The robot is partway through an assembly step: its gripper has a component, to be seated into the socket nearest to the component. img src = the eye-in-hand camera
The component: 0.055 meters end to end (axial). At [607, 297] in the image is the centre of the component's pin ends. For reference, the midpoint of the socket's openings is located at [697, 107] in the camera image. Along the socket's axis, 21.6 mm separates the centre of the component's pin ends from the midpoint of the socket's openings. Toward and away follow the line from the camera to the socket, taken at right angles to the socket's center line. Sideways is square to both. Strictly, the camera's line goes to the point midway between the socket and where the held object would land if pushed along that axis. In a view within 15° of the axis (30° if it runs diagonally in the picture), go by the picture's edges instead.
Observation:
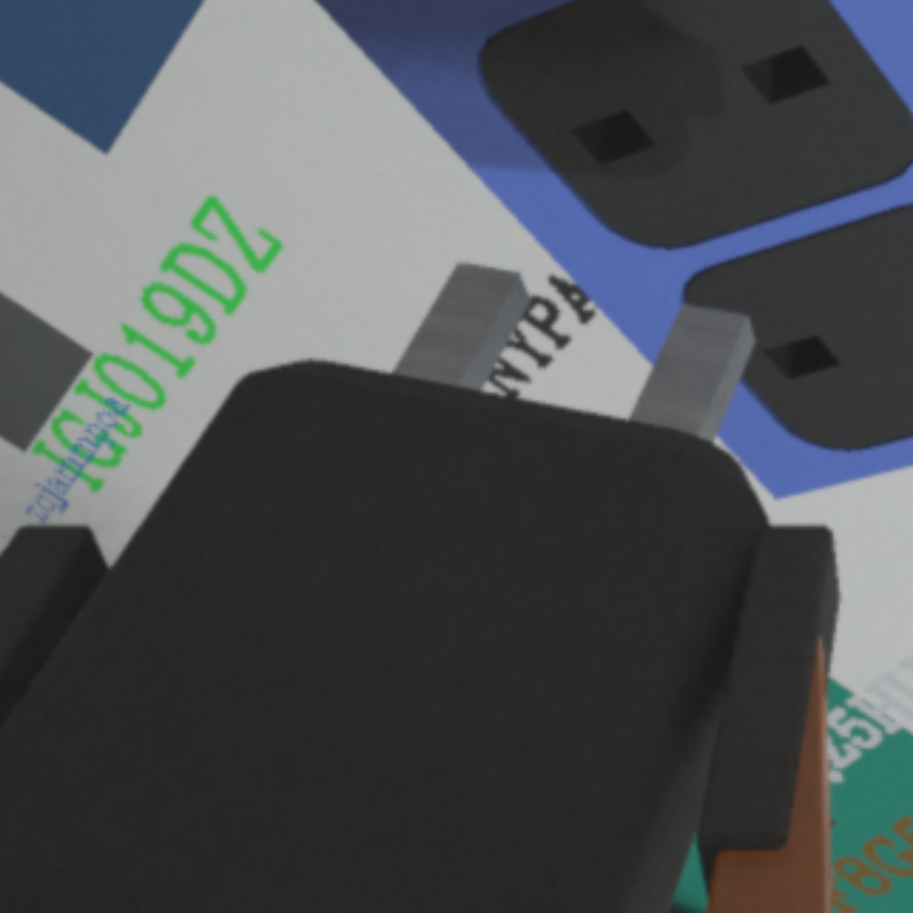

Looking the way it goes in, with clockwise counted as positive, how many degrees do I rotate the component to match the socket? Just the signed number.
-28
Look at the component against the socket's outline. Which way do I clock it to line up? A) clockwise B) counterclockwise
B
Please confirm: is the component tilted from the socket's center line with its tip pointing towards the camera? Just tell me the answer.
yes
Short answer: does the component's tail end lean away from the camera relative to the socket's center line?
yes
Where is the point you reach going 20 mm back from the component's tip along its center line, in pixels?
[501, 506]
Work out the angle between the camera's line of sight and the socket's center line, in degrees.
46°
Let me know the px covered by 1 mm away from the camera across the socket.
7.0
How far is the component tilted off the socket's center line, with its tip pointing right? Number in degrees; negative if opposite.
1
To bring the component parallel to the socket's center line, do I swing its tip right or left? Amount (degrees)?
left, 1°
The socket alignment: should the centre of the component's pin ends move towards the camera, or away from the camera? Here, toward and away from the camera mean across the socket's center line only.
towards
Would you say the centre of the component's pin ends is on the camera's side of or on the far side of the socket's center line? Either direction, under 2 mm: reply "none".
far side
